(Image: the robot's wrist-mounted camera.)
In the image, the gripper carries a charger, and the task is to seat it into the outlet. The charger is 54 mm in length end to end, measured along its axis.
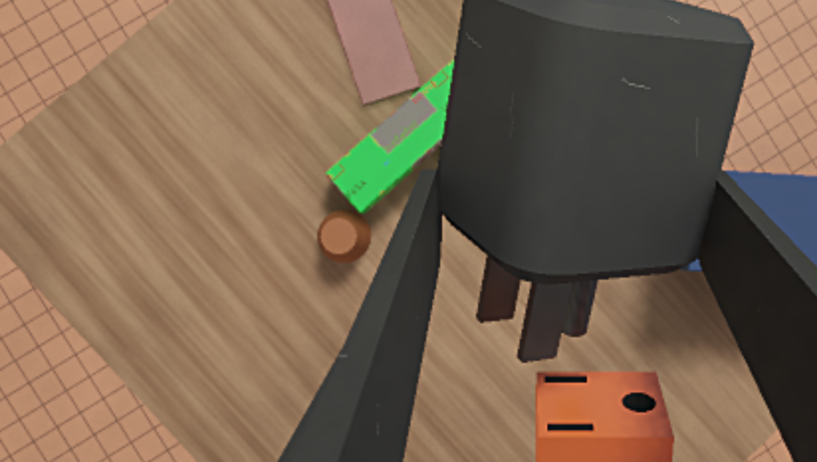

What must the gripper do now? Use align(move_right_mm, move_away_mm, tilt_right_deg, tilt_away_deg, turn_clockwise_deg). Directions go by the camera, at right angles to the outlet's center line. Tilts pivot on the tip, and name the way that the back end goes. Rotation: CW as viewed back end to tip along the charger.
align(9.6, -5.7, -10, -4, 31)
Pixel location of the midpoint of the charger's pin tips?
(541, 335)
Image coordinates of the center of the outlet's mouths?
(601, 402)
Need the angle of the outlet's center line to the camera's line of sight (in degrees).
55°
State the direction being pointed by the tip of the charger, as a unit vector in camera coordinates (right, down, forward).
[-0.17, 0.93, 0.32]
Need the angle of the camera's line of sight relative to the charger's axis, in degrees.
63°
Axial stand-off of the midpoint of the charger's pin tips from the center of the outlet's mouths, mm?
8.1 mm
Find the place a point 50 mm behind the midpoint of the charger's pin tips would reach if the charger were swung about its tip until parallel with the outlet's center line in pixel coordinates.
(546, 18)
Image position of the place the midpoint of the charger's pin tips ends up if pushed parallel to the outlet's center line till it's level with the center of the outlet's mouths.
(541, 379)
